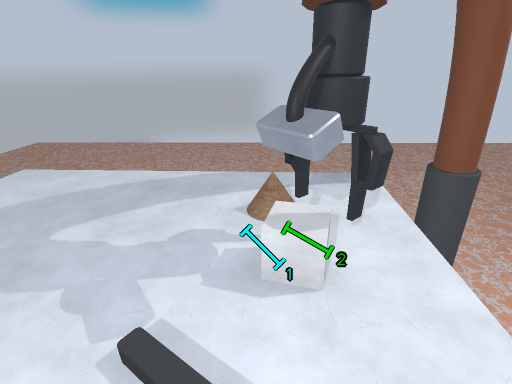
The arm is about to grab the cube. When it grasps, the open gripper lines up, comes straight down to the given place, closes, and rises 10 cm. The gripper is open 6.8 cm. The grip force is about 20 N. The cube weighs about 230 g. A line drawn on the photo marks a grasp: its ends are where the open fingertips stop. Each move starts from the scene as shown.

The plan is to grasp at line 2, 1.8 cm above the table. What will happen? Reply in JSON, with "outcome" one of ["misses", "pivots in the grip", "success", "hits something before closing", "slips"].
{"outcome": "hits something before closing"}

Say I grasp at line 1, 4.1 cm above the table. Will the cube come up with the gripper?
No.

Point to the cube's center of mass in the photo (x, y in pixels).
[297, 242]
